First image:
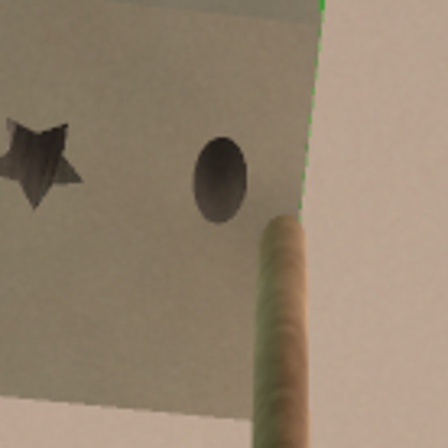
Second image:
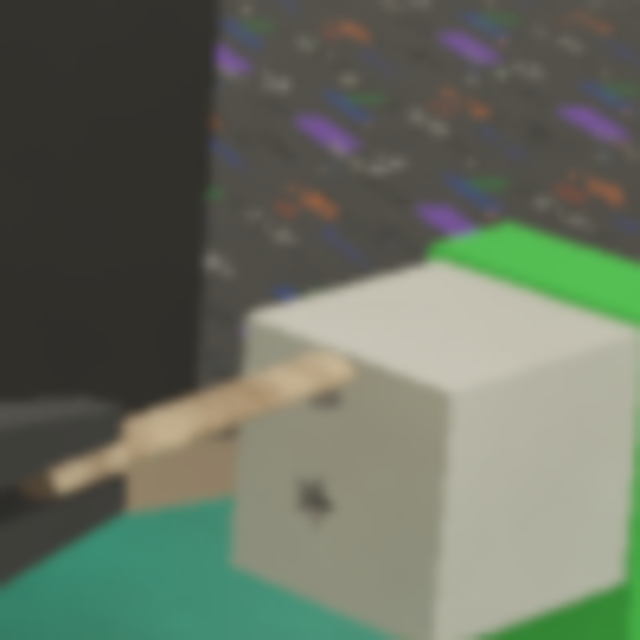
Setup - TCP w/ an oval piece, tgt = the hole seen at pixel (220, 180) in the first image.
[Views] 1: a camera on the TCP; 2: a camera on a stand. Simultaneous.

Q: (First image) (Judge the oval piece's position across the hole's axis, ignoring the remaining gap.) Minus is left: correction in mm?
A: -7.1 mm

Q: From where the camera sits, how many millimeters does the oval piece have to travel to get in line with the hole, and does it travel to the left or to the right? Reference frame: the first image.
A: 7.1 mm, to the left

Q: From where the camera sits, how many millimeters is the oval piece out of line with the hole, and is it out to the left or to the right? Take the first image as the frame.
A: 7.1 mm, to the right

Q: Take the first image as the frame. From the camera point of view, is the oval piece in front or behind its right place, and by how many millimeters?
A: Behind, 6.0 mm

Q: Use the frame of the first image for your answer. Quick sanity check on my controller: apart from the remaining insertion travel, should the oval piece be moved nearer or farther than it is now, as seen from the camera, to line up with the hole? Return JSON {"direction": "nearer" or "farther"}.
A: {"direction": "nearer"}

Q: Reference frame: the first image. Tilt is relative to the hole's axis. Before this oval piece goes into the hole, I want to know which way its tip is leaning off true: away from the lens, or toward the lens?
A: Toward the lens

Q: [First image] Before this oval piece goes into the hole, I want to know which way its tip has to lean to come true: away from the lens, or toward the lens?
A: Away from the lens

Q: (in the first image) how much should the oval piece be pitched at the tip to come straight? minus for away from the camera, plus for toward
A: -7°

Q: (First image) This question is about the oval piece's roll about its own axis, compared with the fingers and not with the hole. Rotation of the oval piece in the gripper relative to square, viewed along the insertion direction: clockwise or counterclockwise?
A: Clockwise

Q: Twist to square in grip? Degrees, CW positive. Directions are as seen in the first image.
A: -8°
